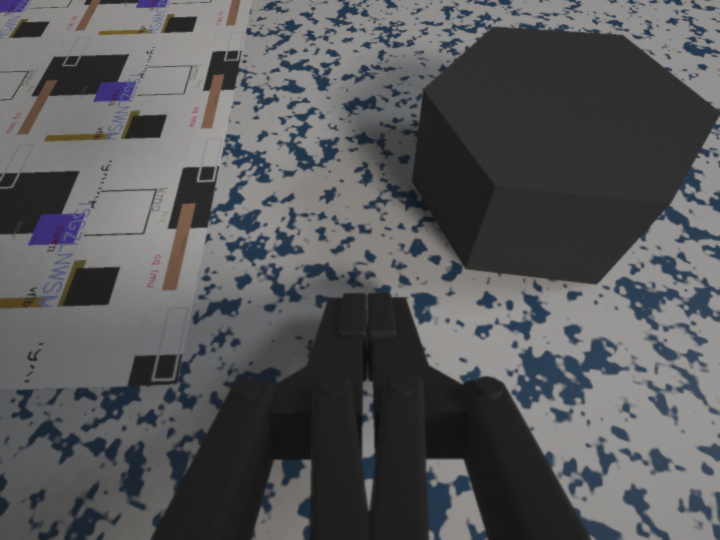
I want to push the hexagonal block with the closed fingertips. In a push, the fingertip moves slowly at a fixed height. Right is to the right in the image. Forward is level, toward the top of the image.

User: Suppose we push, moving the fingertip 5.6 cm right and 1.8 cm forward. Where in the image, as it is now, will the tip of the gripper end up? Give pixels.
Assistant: (561, 258)

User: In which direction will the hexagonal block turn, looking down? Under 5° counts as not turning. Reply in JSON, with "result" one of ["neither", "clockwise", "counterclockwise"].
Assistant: {"result": "counterclockwise"}
